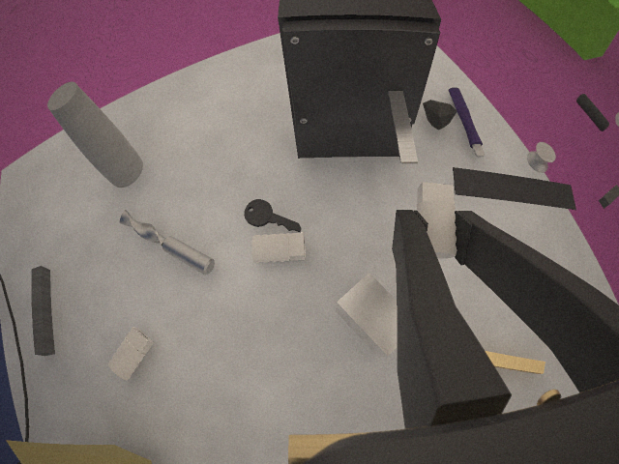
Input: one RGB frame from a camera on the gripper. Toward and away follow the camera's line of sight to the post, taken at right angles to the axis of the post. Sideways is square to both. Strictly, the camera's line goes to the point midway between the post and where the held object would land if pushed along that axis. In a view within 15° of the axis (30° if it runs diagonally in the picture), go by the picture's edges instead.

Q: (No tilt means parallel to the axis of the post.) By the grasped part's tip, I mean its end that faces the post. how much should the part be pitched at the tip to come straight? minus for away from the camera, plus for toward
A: -4°

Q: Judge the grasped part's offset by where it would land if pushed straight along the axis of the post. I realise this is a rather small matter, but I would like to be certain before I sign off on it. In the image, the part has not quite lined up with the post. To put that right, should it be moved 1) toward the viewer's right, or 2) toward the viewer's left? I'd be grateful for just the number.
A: 2

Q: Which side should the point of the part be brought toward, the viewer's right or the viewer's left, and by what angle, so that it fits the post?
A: The viewer's left, 7°

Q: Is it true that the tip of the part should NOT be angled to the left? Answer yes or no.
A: no

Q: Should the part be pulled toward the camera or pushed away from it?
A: pulled

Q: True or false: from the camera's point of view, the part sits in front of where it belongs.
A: False

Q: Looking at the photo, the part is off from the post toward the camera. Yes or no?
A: No
